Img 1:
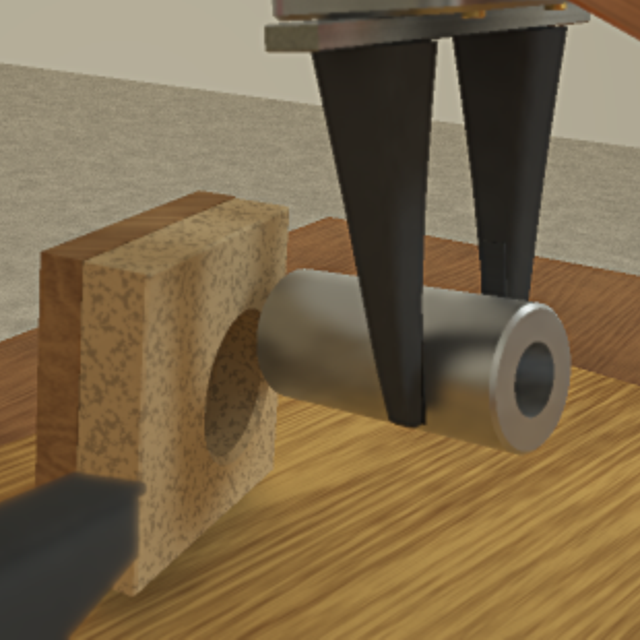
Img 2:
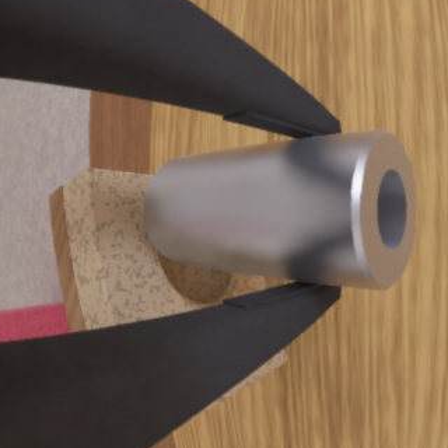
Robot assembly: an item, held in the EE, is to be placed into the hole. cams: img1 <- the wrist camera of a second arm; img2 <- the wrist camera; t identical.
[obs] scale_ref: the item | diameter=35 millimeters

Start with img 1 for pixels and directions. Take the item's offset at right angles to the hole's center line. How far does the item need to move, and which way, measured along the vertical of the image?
18 mm toward the bottom
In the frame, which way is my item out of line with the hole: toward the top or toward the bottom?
top
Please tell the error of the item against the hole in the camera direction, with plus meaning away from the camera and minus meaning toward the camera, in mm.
+6 mm
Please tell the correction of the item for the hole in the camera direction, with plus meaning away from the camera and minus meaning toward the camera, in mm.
-6 mm
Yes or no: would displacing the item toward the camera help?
Yes
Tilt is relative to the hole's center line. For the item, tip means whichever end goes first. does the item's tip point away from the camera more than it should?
yes
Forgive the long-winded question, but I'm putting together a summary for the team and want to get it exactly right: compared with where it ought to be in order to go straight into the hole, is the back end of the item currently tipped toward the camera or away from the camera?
Toward
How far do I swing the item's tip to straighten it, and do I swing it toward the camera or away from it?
18.9°, toward the camera
